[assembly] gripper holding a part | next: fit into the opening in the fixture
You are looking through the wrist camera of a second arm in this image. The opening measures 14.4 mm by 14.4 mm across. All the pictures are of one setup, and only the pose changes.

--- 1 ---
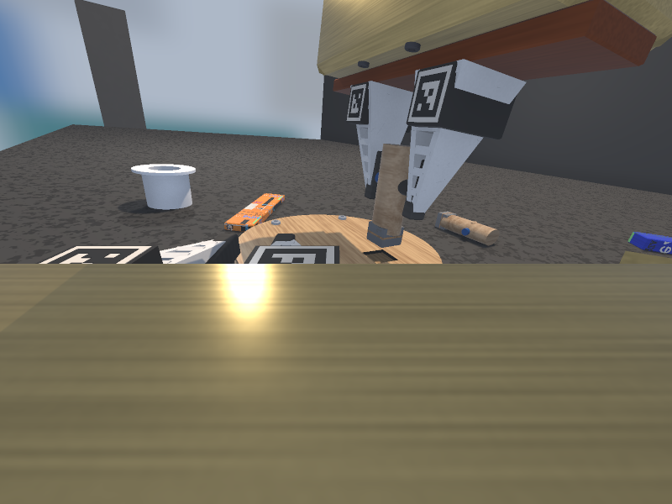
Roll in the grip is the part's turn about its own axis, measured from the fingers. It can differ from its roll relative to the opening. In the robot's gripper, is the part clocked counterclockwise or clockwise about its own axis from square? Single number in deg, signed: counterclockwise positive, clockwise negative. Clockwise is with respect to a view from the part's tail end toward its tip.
+7
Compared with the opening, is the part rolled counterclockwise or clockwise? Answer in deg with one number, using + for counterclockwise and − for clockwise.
+3

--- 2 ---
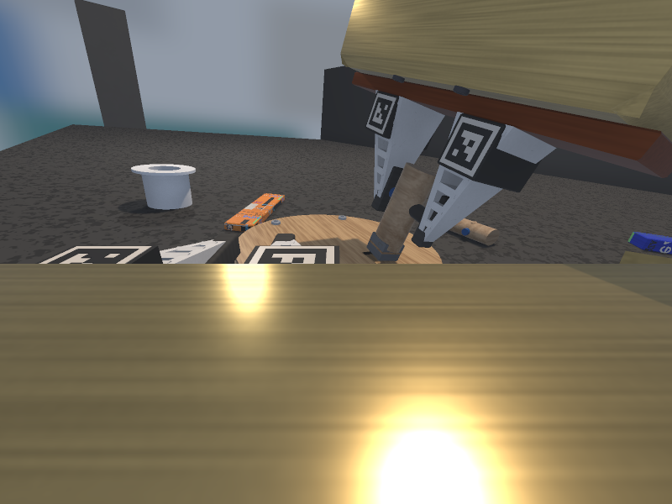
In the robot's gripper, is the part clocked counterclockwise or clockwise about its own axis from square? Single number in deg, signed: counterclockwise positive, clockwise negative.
0
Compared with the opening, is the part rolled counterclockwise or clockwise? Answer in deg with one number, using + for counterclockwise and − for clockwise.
0

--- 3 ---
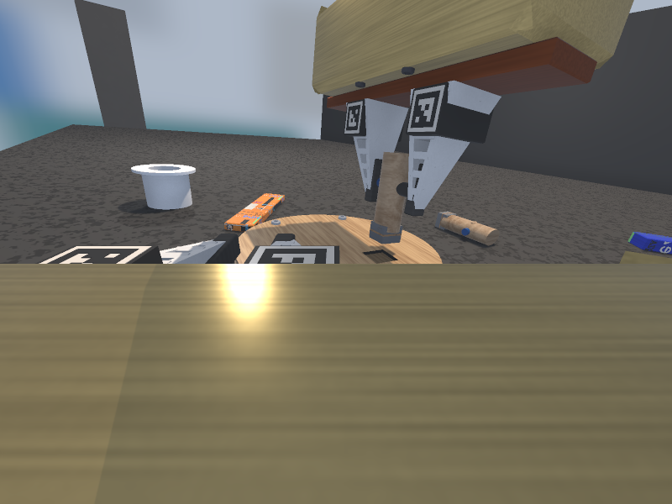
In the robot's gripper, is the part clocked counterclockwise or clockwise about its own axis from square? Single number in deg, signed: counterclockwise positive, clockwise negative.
0
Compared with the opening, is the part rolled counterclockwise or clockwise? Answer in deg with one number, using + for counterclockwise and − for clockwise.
+1

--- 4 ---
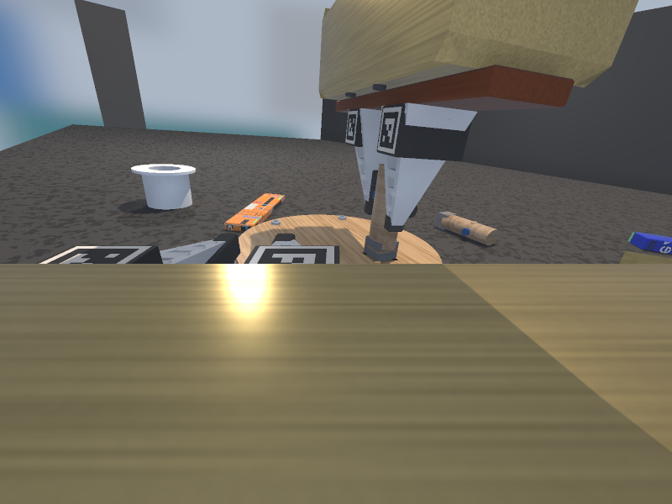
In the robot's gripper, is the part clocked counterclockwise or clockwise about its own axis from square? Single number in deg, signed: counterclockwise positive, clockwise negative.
+12
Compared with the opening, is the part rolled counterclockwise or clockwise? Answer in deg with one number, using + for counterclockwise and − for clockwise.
0

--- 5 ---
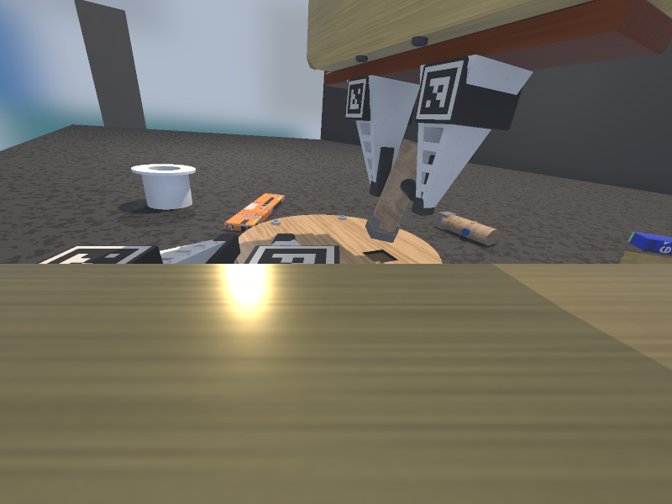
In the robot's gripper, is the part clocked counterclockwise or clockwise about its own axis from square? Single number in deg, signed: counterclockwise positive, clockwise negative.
-17
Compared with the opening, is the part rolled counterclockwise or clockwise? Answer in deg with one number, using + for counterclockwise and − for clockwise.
-18

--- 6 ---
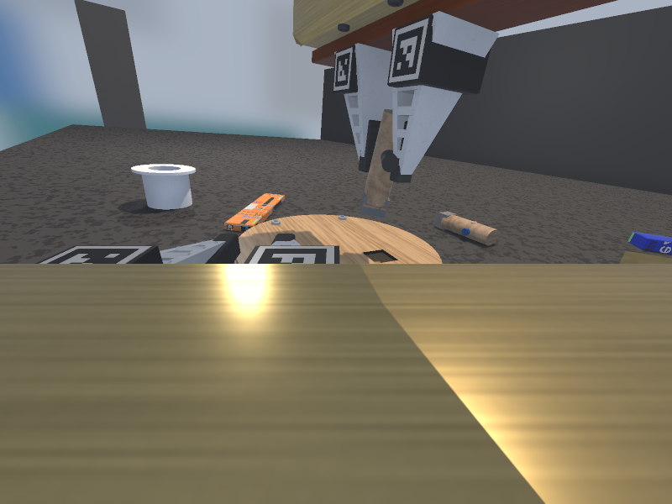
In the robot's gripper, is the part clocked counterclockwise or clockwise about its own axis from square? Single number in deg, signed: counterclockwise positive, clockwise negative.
-31
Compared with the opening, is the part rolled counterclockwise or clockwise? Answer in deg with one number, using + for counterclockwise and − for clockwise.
-31

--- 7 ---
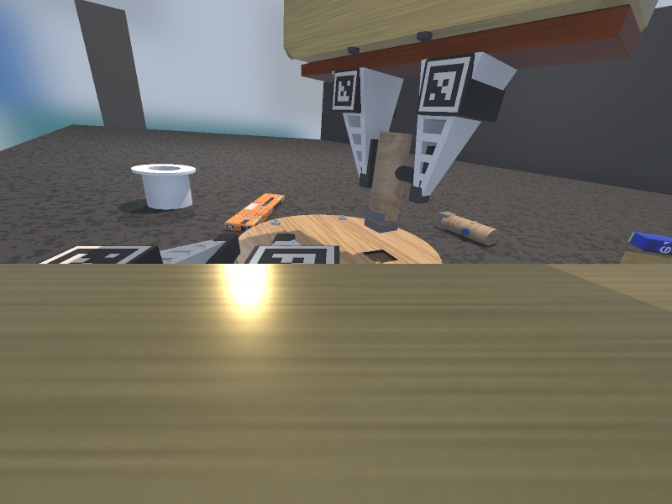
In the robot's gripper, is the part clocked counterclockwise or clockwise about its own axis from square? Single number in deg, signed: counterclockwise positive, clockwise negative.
-7
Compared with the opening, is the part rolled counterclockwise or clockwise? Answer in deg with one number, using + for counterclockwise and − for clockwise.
+6
